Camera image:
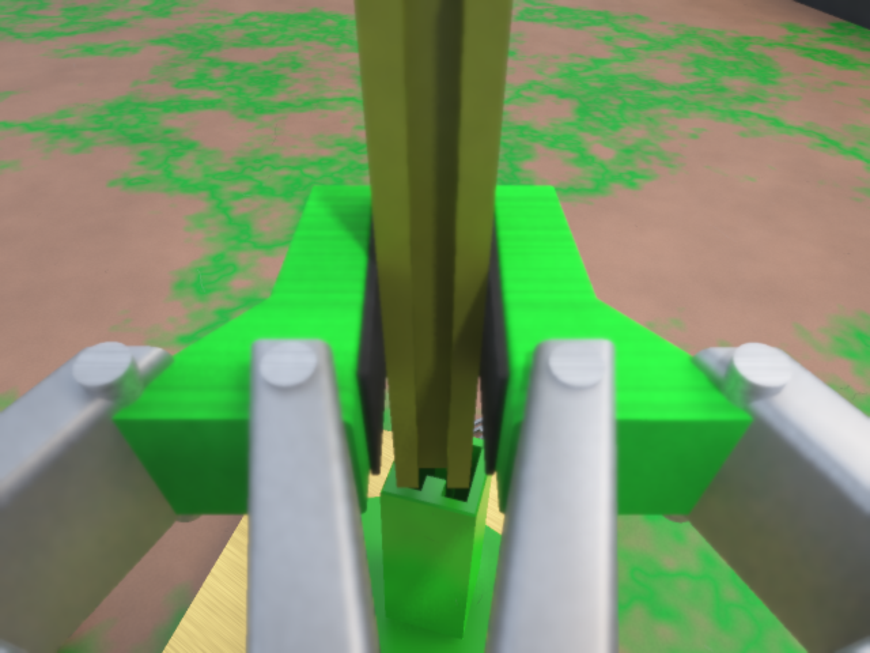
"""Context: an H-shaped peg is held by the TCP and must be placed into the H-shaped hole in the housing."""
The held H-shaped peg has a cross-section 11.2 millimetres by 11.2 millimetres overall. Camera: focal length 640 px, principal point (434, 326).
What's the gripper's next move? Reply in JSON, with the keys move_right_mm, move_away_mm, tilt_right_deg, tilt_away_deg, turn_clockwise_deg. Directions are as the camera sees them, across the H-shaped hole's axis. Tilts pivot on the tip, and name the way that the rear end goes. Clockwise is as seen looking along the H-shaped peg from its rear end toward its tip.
{"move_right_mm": 1.4, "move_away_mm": 4.4, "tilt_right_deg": 1, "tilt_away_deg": 9, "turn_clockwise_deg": 16}

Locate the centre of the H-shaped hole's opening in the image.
(440, 465)

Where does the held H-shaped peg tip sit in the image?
(432, 455)

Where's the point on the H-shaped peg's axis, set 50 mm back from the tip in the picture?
(433, 206)

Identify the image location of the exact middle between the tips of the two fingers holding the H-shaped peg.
(433, 244)

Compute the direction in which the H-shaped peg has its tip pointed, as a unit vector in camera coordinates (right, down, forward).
[0.00, 0.66, 0.75]

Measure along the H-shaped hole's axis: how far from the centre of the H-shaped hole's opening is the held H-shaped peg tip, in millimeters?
8 mm

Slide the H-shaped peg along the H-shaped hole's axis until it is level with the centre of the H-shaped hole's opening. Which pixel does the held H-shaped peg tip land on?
(431, 485)

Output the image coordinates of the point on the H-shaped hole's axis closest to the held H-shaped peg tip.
(442, 435)

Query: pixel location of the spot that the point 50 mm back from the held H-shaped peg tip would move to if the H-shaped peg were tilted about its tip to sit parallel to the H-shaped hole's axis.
(443, 165)

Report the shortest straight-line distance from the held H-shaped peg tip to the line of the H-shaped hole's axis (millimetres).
5 mm
